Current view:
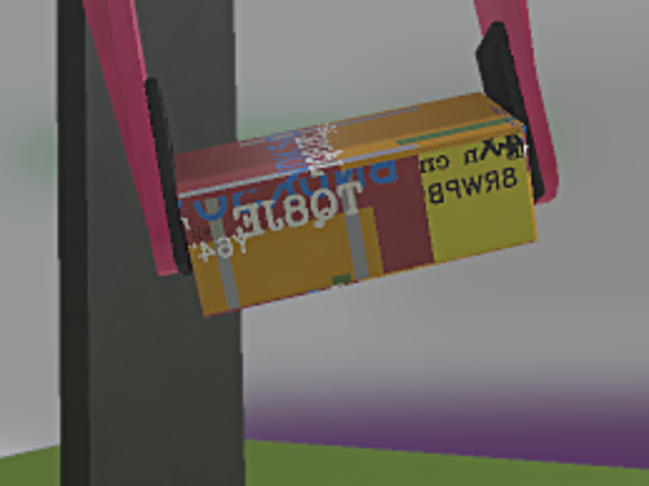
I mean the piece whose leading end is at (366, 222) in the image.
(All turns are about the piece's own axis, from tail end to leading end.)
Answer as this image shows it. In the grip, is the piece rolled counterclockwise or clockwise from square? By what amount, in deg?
Counterclockwise, 2 degrees
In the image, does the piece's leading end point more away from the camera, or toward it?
Toward
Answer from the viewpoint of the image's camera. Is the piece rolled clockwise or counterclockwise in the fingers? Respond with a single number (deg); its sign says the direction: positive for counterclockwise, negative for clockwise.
2
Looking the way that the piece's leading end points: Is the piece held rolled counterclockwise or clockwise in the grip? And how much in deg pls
Clockwise, 2 degrees
